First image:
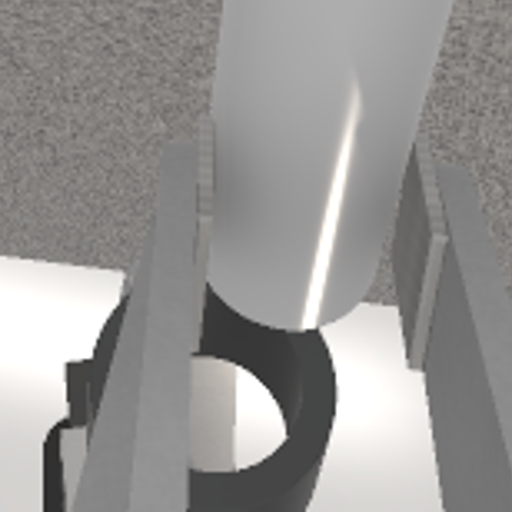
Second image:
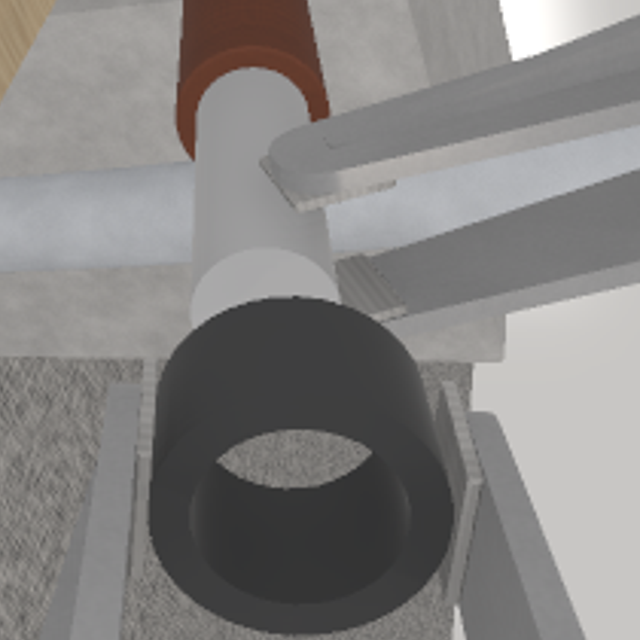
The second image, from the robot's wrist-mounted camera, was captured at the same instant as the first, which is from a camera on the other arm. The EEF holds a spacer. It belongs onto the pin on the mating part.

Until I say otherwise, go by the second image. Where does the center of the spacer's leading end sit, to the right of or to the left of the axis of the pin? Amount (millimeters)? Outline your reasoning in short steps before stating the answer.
Leading end at (290, 410), pin at (265, 313)
Gap along the axis ≈ 26.1 mm
Pushed straight on, it lands at (278, 274)
Its miss has a component of 15.2 px right
Scale that way ≈ 7.82 px/mm
Offset = 15.2 / 7.82 = 1.9 mm
Final answer: Right, 1.9 mm
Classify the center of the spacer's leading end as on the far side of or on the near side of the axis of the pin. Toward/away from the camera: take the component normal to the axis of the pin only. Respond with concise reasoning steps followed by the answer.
The second image: leading end at (290, 410), pin at (265, 313)
The first image: leading end at (213, 378), pin at (286, 241)
Let g be the gap along the axis, d the offset away from the second image's camera, and s the offset to the right in the second image
s ≈ 1.9 mm
In the second image it looks 10.1 mm out along the axis: 0.57 g + 0.82 d - 0.01 s = 10.1
In the first image it looks -5.1 mm across the axis (right is positive): 0.97 d + 0.23 s = -5.1
Solving: g = 26.0 mm, d = -5.7 mm
Final answer: Near side
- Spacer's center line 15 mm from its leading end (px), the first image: (204, 437)
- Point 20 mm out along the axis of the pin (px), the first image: (267, 337)
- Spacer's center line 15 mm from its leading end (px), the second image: (299, 514)
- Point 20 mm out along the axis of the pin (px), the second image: (272, 417)
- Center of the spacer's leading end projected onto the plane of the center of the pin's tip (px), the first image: (233, 255)
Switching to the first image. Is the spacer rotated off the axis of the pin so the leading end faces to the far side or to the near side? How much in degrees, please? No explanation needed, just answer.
0 deg
